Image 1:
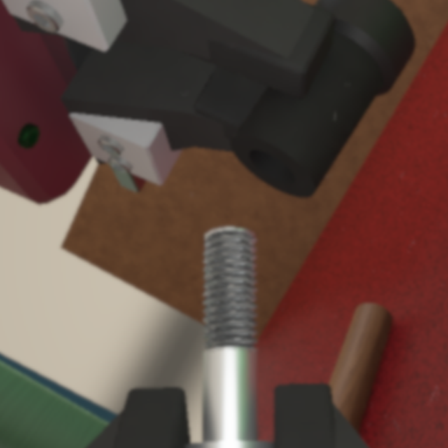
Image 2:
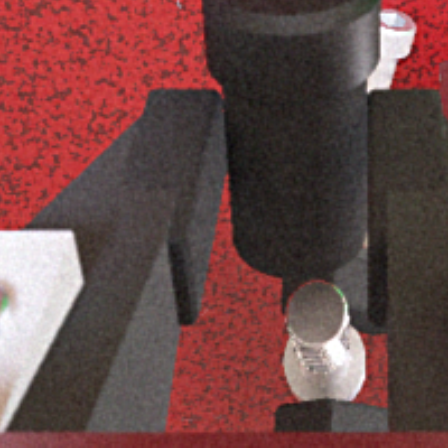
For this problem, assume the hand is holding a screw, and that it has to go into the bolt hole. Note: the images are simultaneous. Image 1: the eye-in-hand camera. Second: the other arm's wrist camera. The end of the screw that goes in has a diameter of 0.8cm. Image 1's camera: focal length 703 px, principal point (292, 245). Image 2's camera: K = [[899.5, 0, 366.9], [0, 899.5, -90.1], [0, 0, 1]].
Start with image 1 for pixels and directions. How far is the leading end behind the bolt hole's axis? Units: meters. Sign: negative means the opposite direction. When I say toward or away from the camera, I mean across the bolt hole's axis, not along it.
-0.002
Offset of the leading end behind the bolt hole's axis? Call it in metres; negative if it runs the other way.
-0.002
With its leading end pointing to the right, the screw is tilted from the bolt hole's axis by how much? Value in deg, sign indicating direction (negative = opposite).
-31
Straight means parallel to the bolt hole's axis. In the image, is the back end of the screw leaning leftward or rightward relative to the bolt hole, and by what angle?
Rightward, 31°
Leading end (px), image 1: (230, 235)
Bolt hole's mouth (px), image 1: (272, 167)
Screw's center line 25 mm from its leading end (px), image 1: (230, 402)
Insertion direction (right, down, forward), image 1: [0.51, -0.81, 0.29]
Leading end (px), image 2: (316, 312)
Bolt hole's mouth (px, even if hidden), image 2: (300, 229)
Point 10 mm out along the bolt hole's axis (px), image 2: (302, 295)
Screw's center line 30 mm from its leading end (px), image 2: (324, 358)
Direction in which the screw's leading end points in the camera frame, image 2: [0.01, -0.59, -0.81]
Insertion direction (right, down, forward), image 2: [0.00, -0.93, -0.37]
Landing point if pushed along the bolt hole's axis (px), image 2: (314, 224)
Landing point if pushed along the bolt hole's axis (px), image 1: (276, 165)
